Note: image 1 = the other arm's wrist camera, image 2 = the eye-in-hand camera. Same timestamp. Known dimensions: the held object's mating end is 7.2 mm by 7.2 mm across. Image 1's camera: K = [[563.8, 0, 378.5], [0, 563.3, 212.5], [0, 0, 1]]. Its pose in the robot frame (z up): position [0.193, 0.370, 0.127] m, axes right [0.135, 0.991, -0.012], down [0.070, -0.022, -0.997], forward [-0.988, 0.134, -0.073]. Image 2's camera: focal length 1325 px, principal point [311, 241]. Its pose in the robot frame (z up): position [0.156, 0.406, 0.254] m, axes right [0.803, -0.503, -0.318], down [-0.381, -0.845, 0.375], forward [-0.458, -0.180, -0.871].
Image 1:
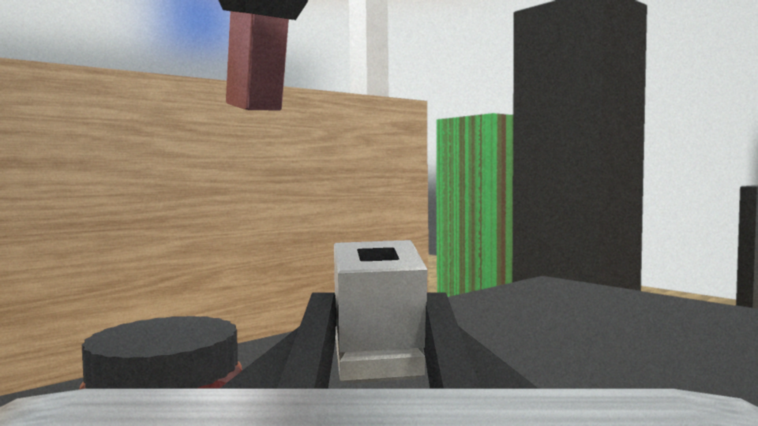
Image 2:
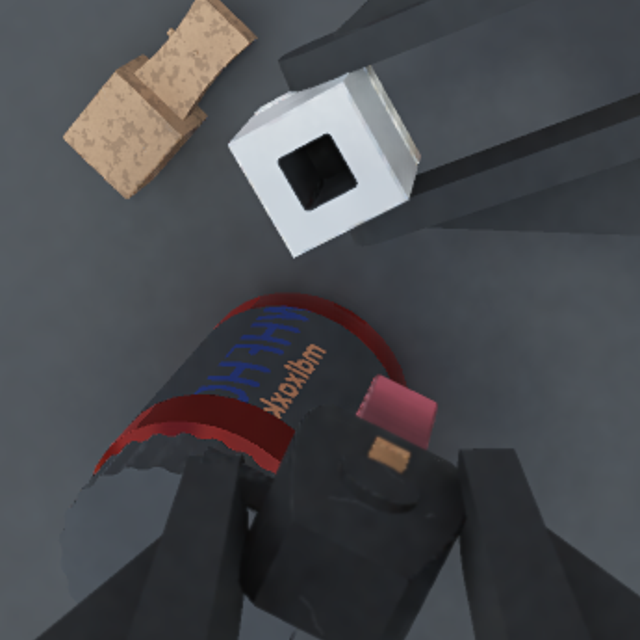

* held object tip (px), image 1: [253, 107]
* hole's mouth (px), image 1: [377, 254]
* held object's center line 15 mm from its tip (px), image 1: [259, 16]
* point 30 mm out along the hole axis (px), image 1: [378, 96]
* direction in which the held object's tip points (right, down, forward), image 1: [-0.13, 0.95, 0.29]
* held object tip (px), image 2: [393, 417]
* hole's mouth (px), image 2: [317, 172]
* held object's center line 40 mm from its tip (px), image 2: [333, 582]
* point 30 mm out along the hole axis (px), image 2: [274, 249]
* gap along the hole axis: 28.4 mm
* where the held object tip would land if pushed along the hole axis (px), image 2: [413, 319]
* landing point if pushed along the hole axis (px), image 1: [262, 261]

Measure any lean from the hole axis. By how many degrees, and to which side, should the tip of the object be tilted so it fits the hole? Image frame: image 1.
7° to the right

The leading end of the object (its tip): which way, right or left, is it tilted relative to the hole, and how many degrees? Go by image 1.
Left, 7°

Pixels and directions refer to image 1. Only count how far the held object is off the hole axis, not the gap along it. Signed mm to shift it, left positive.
-21.8 mm

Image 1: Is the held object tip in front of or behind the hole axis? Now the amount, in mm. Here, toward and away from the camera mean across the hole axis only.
in front, 1.7 mm

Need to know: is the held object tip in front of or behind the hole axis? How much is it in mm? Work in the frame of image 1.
in front, 1.7 mm

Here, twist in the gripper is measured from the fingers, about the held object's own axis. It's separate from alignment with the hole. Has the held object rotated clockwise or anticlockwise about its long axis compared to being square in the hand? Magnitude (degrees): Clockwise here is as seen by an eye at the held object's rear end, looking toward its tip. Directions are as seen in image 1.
clockwise, 26 degrees

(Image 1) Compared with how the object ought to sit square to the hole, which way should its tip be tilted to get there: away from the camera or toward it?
Toward it

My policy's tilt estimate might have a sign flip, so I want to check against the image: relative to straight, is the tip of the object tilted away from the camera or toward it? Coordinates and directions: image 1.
The tip is tilted away from the camera.
